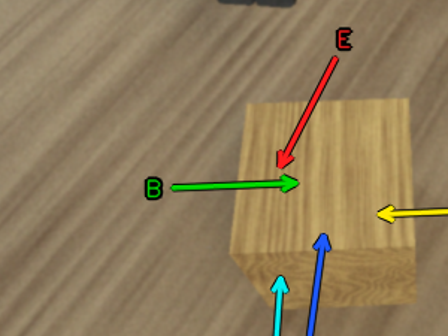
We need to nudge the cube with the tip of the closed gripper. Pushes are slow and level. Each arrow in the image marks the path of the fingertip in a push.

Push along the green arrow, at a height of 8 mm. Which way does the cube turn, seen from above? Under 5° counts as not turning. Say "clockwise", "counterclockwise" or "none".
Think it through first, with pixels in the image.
The push goes from (173, 187) to (295, 183).
In the image, it goes mostly right.
The center of mass is at (336, 209). Projected to the push's height, it's at (342, 230).
The push's line passes above the center of mass.
Pushing right, above the center of mass, turns it clockwise.
Answer: clockwise
